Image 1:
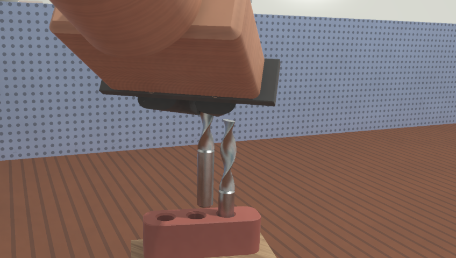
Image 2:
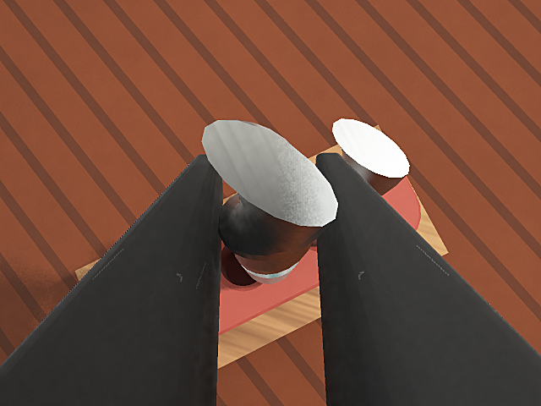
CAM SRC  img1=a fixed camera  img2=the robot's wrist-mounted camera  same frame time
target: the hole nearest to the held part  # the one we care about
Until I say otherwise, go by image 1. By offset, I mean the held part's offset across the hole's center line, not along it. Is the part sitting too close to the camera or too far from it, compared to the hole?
Too close
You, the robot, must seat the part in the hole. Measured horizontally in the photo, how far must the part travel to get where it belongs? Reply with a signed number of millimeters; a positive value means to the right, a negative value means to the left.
-5.4 mm
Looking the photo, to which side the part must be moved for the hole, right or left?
Left
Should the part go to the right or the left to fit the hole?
It should go to the left.
